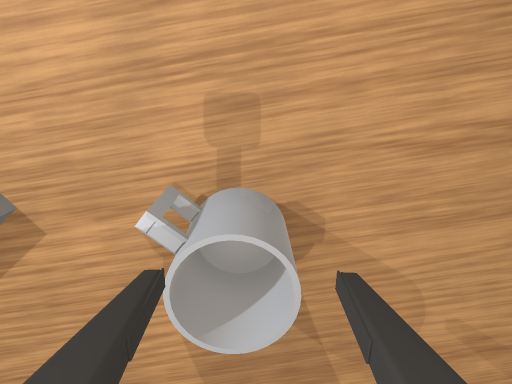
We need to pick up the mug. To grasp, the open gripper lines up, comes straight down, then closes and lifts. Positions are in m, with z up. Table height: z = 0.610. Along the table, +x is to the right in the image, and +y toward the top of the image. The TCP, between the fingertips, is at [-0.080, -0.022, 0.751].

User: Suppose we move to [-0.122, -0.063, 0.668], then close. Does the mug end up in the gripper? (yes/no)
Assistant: yes

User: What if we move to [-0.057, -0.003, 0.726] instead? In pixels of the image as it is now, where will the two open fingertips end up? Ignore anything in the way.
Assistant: [230, 203] and [378, 205]

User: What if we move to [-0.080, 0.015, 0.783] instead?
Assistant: [117, 206] and [378, 210]

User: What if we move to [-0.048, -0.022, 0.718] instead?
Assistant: [253, 238] and [387, 240]

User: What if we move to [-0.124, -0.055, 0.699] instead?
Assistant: [111, 279] and [225, 281]
